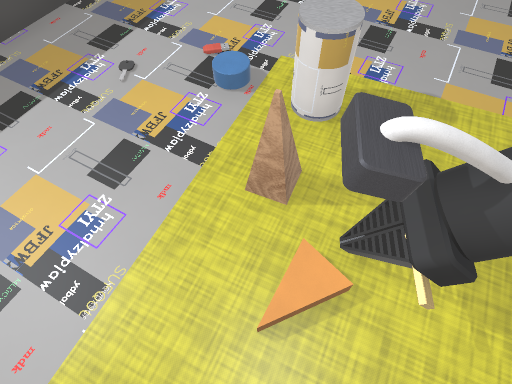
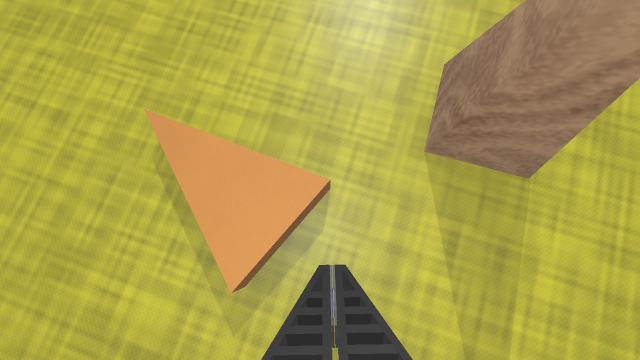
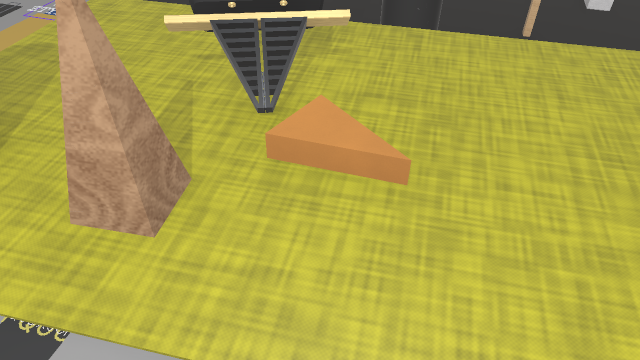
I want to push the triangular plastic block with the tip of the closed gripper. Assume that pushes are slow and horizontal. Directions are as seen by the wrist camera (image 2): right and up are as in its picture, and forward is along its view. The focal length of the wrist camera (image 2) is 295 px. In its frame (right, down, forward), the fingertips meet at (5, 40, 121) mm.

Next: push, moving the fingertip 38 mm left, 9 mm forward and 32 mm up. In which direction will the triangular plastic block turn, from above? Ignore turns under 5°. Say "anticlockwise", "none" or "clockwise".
none

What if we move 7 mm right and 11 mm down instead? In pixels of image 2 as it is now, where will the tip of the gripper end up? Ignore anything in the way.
(349, 303)
